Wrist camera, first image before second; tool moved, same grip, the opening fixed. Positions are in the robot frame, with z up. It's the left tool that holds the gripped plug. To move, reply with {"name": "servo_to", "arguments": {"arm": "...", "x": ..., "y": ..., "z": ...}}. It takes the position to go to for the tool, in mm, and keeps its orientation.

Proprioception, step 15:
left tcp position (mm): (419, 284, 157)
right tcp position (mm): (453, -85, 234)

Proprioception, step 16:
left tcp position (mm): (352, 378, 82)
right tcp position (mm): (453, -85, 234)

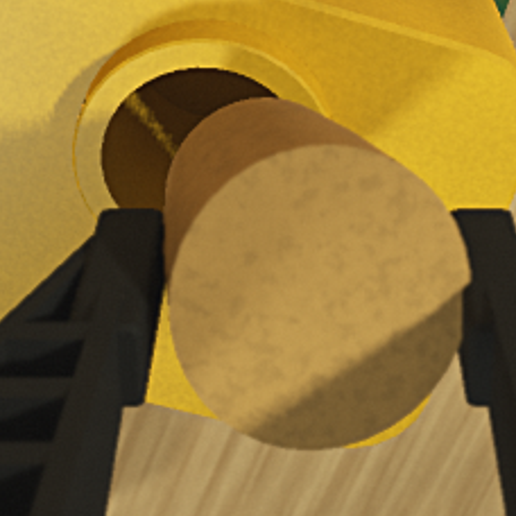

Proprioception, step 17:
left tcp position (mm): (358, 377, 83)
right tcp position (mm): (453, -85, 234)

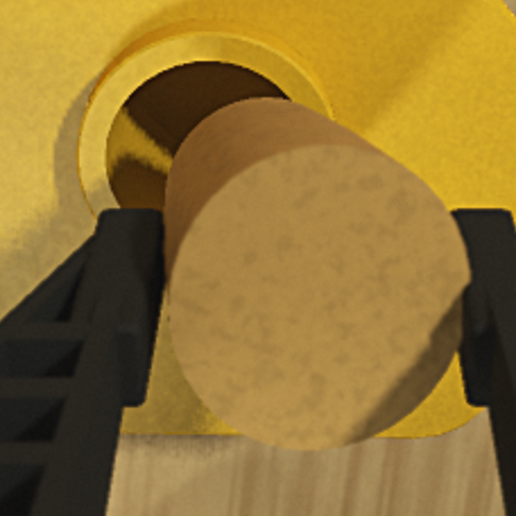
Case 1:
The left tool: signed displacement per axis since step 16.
(6, -1, 1)
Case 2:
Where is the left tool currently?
(358, 377, 83)
